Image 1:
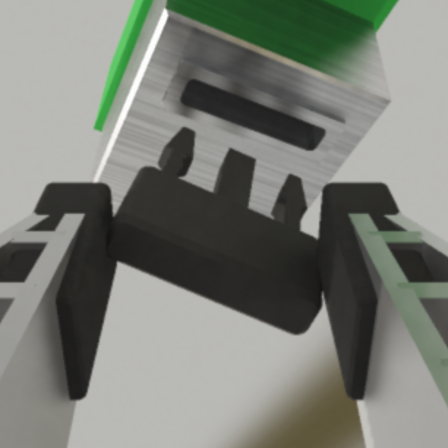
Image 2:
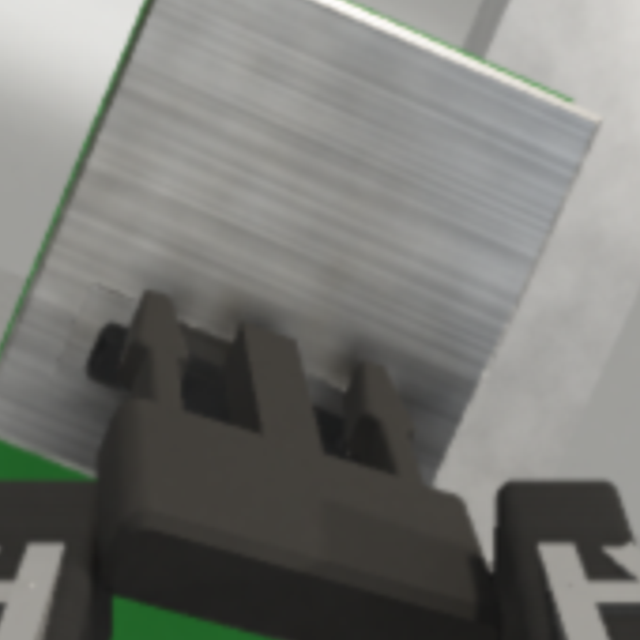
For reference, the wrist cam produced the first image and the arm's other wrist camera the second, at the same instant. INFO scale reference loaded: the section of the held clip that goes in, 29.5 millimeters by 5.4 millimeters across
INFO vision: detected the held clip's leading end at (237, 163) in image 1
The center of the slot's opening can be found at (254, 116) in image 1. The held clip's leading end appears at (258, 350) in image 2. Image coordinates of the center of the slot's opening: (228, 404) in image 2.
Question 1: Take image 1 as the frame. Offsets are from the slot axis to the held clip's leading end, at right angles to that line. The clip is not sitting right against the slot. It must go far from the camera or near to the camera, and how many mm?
Near to the camera, by 6.8 mm.

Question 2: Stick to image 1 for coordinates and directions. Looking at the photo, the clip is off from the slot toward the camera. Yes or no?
No

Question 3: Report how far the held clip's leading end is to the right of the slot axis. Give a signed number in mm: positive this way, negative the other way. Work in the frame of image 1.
-3.2

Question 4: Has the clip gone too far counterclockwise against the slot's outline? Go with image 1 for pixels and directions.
Yes

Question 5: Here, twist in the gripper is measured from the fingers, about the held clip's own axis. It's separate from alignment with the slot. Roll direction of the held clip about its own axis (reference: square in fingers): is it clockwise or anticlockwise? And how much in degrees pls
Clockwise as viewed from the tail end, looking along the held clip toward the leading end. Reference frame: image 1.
Clockwise, 23 deg

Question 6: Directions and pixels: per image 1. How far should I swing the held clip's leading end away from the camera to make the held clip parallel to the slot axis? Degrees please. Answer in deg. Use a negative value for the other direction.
-18

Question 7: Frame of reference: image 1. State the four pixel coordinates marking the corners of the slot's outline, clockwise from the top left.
(190, 76), (329, 130), (312, 152), (177, 102)

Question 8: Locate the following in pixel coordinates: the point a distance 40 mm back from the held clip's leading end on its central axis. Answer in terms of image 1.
(214, 265)

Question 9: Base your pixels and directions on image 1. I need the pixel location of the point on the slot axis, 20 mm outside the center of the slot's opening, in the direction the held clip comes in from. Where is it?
(254, 183)

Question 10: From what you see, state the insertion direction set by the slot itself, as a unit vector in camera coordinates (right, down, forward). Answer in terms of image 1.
[0.04, -0.72, 0.70]

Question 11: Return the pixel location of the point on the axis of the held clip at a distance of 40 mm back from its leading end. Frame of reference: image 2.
(304, 581)

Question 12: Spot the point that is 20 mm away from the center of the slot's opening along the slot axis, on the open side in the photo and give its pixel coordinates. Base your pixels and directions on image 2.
(228, 445)

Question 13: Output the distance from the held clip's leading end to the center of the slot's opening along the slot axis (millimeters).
6.7 mm

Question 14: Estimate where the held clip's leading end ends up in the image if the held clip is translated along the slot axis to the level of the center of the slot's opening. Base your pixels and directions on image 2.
(257, 339)

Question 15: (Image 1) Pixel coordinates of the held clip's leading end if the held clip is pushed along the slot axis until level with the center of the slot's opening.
(238, 142)

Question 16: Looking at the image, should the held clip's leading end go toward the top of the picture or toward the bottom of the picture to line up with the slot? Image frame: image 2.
Down

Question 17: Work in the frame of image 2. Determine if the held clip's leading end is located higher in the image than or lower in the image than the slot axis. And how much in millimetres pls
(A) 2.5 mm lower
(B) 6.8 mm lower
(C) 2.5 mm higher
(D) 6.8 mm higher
D
